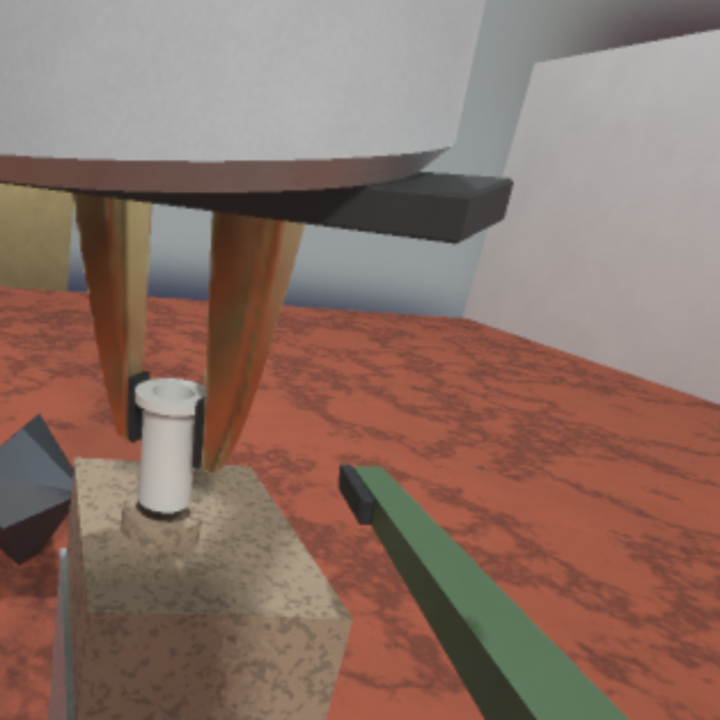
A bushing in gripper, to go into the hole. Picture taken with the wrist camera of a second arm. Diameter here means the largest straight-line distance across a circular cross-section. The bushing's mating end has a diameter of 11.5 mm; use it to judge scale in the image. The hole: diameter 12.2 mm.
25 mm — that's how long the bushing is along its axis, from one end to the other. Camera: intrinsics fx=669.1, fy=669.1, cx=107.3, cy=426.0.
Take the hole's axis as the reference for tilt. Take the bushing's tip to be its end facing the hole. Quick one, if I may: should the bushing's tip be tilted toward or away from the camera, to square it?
Toward
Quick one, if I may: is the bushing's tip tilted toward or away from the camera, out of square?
Away
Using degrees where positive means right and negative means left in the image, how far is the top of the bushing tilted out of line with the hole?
-2°
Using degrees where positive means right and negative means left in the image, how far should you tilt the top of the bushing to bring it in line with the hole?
2°
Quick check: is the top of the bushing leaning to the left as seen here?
Yes.
